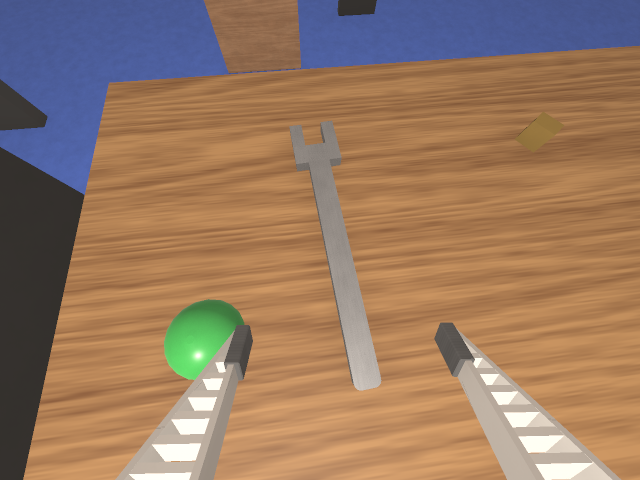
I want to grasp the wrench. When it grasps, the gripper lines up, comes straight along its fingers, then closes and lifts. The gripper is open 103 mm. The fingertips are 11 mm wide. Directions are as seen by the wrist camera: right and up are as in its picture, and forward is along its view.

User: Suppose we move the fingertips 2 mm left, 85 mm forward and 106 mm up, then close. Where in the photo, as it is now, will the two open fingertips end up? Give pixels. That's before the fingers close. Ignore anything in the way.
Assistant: (275, 179) and (389, 179)

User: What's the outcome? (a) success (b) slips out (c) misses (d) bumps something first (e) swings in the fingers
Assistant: c
